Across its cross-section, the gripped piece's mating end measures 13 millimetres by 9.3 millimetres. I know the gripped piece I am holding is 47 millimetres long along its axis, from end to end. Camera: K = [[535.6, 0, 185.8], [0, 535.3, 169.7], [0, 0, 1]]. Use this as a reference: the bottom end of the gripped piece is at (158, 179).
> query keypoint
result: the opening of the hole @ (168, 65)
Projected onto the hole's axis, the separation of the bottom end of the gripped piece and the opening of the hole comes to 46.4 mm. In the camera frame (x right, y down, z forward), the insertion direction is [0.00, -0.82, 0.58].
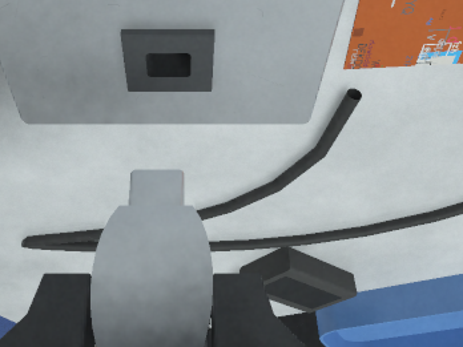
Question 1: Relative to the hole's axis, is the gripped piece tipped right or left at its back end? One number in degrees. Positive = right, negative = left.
0

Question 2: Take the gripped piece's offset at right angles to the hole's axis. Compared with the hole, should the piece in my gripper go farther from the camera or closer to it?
It should go farther from the camera.

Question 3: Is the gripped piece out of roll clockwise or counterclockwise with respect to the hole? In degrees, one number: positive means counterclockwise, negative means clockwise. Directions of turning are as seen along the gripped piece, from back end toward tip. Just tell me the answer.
0

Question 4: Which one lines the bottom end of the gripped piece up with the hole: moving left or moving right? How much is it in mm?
2 mm right

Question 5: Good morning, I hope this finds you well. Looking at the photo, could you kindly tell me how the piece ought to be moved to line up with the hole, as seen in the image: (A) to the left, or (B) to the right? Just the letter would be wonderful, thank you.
B
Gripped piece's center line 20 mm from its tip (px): (155, 253)
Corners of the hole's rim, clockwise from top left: (145, 53), (191, 53), (191, 77), (147, 77)
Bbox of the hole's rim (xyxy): [145, 53, 191, 77]
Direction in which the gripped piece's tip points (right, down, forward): [0.00, -0.82, 0.58]
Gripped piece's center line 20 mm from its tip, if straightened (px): (155, 253)
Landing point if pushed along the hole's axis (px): (162, 50)
